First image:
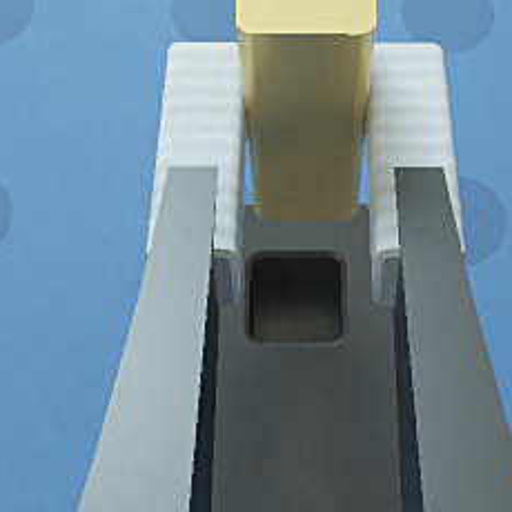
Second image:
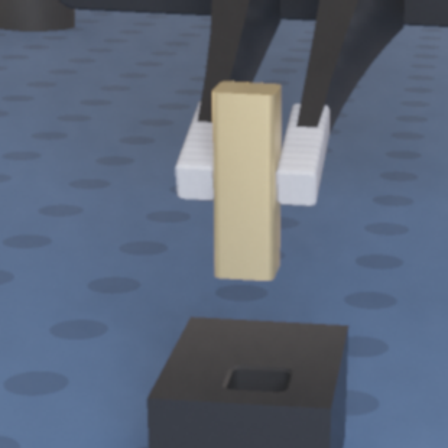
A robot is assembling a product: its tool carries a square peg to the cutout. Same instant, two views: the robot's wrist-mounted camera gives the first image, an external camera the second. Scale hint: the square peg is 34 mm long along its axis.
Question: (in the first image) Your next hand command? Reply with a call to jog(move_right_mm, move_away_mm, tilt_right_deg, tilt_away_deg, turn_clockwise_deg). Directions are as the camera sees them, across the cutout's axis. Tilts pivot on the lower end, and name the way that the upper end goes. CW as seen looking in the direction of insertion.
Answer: jog(-1.4, -4.9, 0, 0, -1)
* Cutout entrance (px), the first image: (295, 297)
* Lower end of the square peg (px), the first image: (306, 173)
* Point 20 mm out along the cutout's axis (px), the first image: (294, 230)
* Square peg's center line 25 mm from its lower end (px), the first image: (306, 39)
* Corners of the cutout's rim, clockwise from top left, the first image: (249, 255), (341, 254), (343, 340), (249, 341)
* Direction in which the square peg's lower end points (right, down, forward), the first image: [-0.02, 0.34, 0.94]
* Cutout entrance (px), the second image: (258, 378)
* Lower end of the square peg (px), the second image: (247, 270)
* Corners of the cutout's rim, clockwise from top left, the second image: (233, 365), (290, 368), (284, 391), (224, 387)
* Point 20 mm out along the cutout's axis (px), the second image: (258, 283)
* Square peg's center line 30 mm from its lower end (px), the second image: (247, 110)
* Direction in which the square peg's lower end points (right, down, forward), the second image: [-0.04, 0.91, 0.42]
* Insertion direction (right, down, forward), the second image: [-0.04, 0.91, 0.42]
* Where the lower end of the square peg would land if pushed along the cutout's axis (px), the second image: (248, 387)
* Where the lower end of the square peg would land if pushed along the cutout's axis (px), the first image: (306, 262)
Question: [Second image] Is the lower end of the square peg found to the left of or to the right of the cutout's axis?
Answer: Left
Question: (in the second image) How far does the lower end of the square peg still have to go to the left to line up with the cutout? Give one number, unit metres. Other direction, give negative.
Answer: -0.0021
